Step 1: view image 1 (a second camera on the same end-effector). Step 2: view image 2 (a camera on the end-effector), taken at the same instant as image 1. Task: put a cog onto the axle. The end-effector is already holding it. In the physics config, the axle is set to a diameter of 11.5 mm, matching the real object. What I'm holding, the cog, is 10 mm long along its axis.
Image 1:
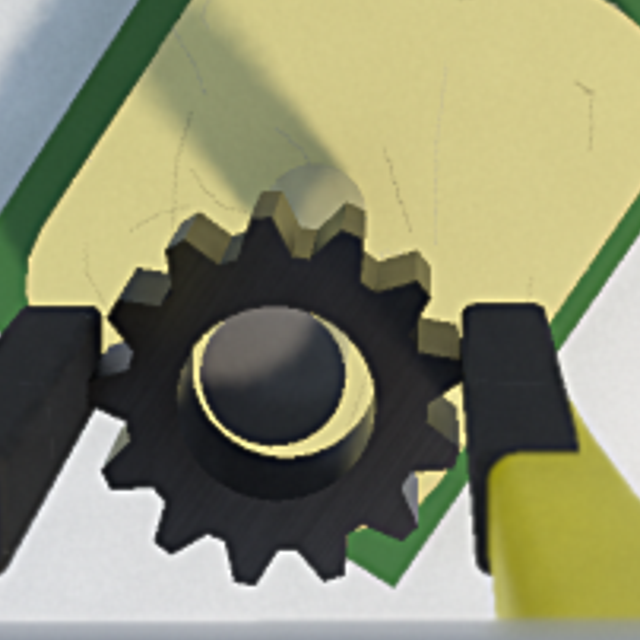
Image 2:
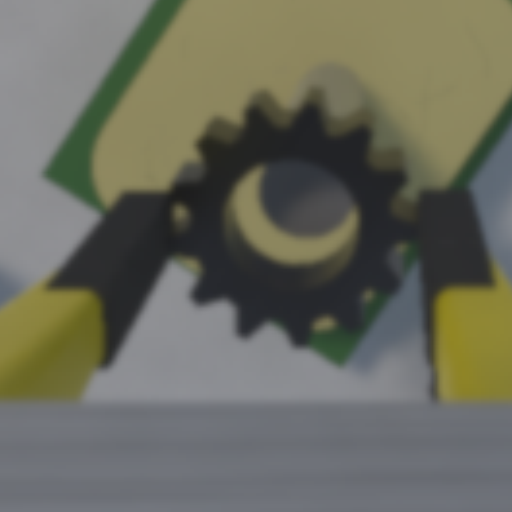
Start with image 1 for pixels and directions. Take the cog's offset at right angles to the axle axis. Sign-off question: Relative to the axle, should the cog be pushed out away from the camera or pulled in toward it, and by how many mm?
Out away from the camera, 1.3 mm

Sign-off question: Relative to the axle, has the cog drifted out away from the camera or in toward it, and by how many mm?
In toward the camera, 1.3 mm

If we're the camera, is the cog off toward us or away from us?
toward us

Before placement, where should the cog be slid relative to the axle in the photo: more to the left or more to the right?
It should be slid more to the left.

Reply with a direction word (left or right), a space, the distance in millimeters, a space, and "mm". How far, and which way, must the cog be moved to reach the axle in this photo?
left 0.7 mm
